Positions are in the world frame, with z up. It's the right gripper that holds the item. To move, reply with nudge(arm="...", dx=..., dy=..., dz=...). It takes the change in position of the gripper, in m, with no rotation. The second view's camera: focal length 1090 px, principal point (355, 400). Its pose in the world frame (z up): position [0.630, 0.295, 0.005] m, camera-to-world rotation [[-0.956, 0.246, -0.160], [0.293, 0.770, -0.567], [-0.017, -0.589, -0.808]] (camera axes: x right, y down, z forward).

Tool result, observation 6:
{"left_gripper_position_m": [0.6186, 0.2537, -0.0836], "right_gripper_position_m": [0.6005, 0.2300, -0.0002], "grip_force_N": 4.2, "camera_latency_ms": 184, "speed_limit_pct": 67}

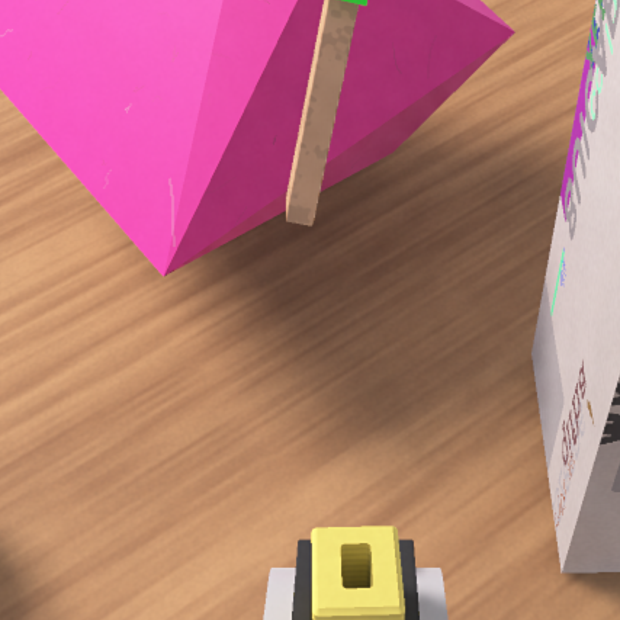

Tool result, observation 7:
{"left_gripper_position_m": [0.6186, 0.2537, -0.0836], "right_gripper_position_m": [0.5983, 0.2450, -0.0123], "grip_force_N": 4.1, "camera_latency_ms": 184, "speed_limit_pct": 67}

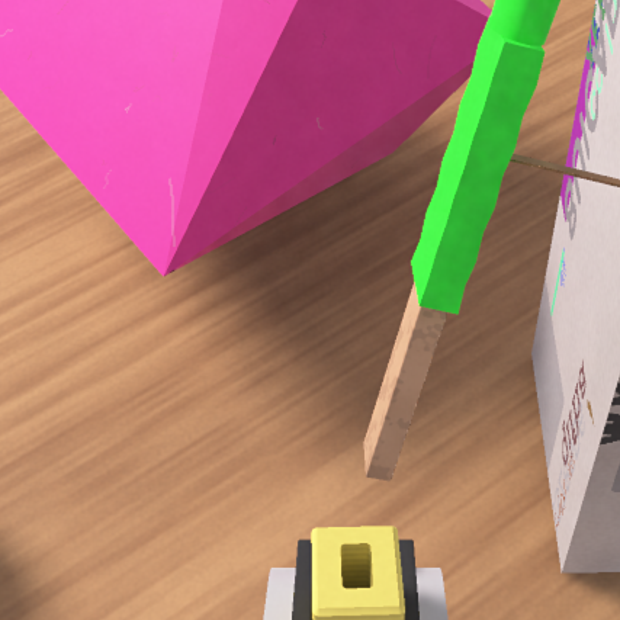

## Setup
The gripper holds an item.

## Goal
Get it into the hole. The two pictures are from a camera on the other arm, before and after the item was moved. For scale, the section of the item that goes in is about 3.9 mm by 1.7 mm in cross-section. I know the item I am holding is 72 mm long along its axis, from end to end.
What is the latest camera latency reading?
184 ms

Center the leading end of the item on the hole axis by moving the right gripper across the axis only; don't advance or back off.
nudge(arm="right", dx=0.0011, dy=-0.0008, dz=-0.0001)

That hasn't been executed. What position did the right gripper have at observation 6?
[0.6005, 0.2300, -0.0002]

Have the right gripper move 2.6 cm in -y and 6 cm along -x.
nudge(arm="right", dx=-0.0600, dy=-0.0260, dz=0.0000)
